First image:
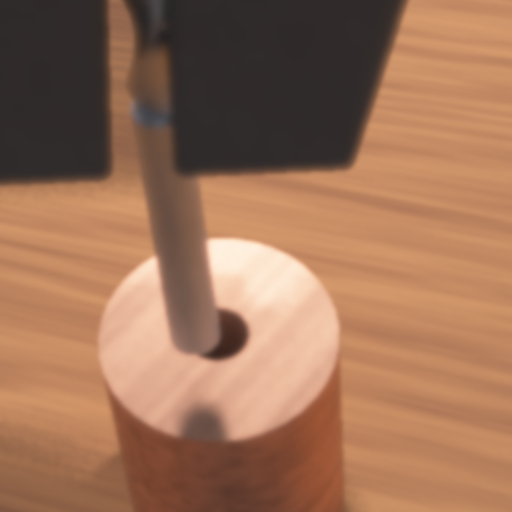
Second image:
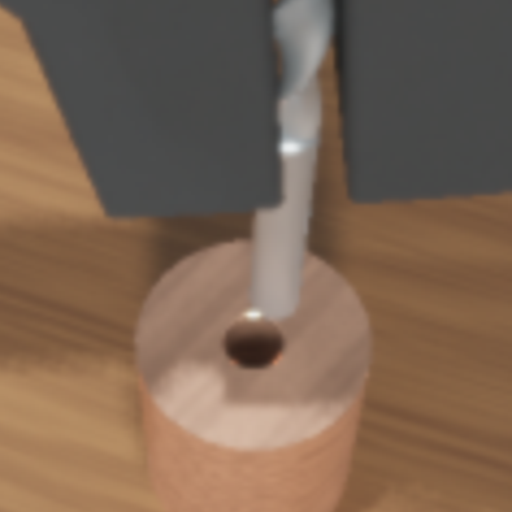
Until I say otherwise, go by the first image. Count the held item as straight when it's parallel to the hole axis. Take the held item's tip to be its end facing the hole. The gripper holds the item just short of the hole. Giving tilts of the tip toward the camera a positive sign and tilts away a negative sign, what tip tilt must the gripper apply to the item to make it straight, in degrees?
-2°
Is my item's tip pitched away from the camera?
No.
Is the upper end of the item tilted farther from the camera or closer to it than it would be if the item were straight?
farther
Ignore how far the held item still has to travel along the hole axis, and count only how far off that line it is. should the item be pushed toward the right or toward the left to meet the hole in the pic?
toward the right
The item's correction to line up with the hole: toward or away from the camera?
Away
